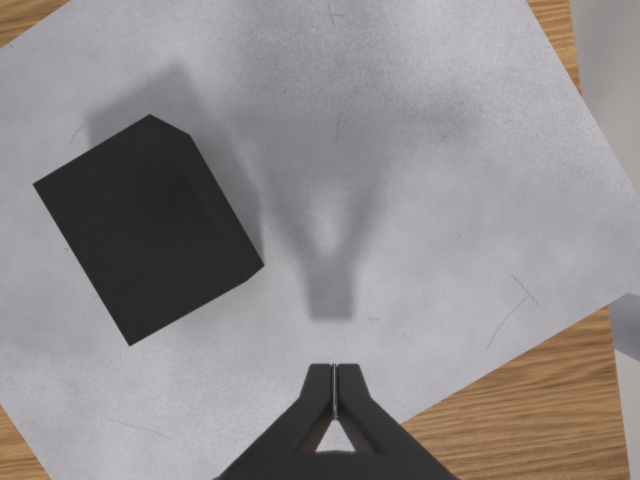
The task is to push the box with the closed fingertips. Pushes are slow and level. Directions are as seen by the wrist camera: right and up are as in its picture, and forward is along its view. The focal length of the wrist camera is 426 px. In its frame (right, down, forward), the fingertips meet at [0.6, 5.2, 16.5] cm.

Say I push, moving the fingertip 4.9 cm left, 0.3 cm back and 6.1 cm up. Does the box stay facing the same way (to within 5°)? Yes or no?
No
